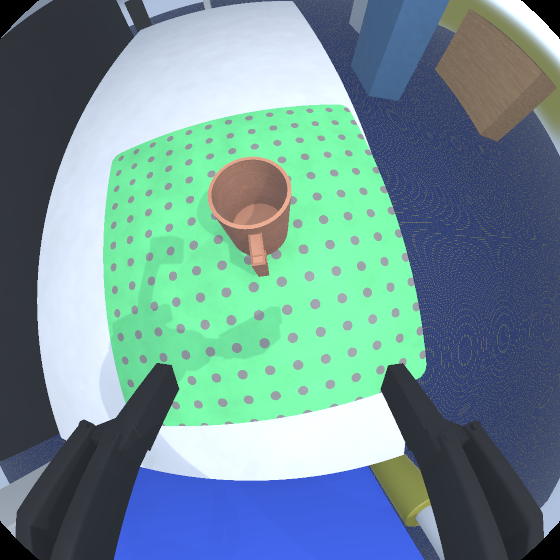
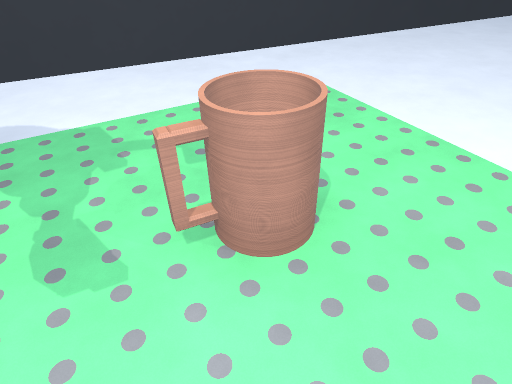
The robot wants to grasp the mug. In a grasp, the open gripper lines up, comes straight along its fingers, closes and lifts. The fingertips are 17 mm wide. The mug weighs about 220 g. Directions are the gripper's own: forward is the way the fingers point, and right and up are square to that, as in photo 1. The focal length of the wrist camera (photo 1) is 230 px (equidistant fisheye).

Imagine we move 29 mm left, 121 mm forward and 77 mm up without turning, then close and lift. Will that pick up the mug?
Yes.

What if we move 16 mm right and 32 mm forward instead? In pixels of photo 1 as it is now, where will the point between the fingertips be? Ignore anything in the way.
(306, 347)

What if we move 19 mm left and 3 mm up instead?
(240, 379)

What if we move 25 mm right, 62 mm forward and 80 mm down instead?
(307, 399)

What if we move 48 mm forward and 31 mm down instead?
(279, 369)
